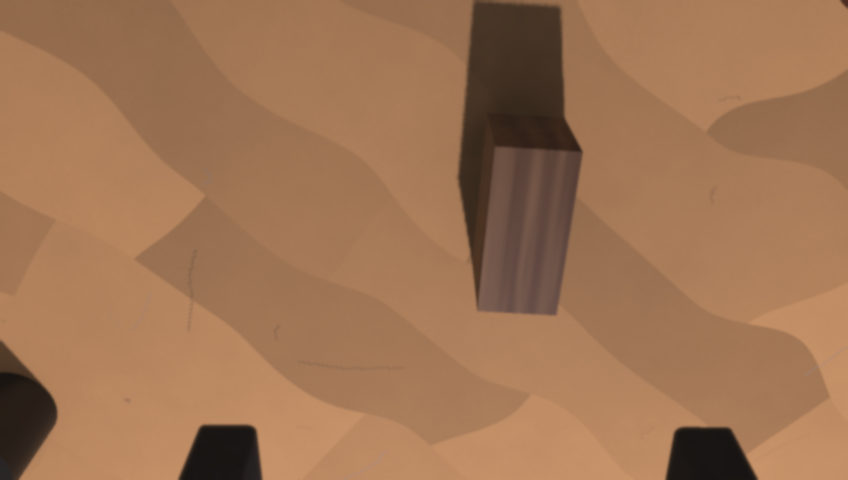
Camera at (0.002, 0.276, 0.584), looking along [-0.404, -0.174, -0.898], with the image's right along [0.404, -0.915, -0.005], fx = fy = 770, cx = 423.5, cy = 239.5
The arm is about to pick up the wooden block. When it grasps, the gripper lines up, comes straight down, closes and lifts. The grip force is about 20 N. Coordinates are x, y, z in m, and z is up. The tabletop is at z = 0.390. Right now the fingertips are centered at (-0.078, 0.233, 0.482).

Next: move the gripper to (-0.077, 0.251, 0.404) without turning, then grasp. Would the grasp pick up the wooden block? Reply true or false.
false

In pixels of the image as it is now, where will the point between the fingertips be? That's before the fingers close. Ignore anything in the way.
(392, 217)

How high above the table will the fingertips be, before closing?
0.014 m

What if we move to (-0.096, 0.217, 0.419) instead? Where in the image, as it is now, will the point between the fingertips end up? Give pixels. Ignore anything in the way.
(481, 352)
